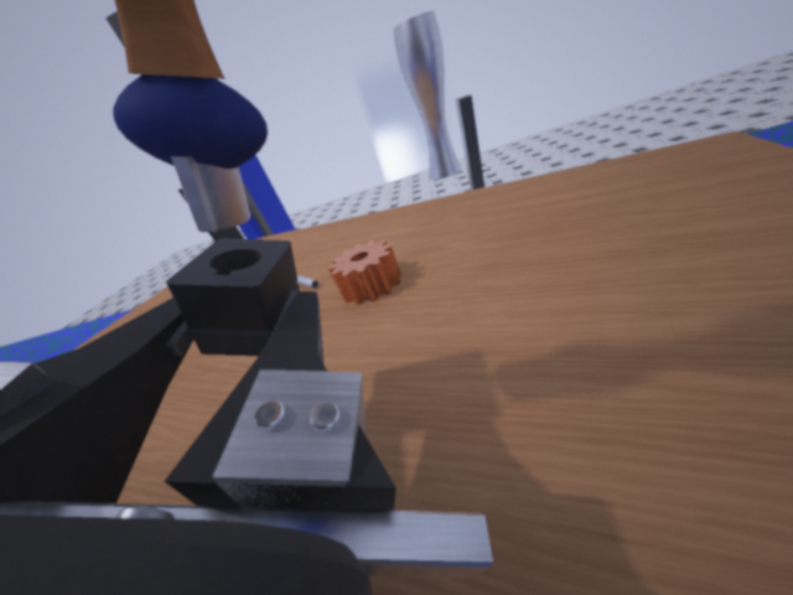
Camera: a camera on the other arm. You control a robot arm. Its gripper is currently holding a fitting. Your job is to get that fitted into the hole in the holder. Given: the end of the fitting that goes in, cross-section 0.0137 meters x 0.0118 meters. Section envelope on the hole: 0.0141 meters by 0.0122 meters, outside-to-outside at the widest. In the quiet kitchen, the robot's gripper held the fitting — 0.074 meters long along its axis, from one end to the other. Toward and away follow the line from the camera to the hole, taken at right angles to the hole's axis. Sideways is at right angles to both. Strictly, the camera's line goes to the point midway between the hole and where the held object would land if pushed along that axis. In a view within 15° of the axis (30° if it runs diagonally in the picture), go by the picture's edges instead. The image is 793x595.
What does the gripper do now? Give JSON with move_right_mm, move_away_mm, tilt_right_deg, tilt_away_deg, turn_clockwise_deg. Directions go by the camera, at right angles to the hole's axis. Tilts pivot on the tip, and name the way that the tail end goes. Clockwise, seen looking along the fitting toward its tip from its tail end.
{"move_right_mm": 0.0, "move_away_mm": 0.1, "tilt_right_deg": 0, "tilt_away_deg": 0, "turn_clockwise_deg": 0}
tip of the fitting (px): (224, 220)
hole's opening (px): (236, 259)
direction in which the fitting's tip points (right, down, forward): [-0.04, 0.82, 0.57]
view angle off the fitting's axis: 72°
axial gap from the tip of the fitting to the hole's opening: 10.4 mm
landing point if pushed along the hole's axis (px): (236, 259)
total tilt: 0°
